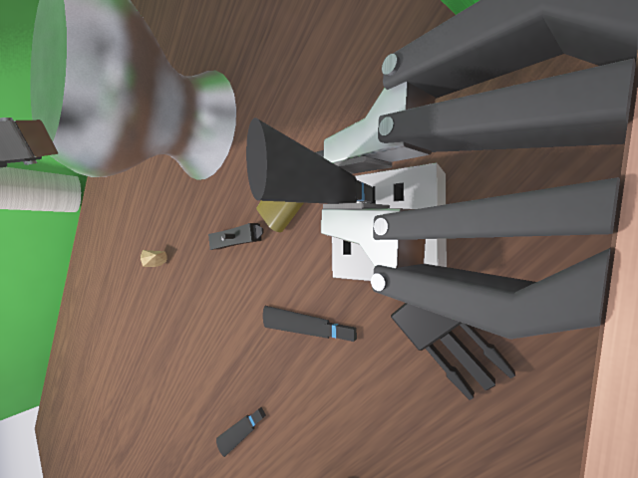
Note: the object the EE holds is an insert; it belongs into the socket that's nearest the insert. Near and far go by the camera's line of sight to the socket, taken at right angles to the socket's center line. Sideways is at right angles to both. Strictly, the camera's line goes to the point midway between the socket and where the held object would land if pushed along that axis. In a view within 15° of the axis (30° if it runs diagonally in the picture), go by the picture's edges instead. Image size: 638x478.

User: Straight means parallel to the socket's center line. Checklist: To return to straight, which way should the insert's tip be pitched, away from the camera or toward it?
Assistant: The tip should be pitched 6° toward the camera.

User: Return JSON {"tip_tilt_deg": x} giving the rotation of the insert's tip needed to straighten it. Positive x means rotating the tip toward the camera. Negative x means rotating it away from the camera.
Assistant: {"tip_tilt_deg": 6}
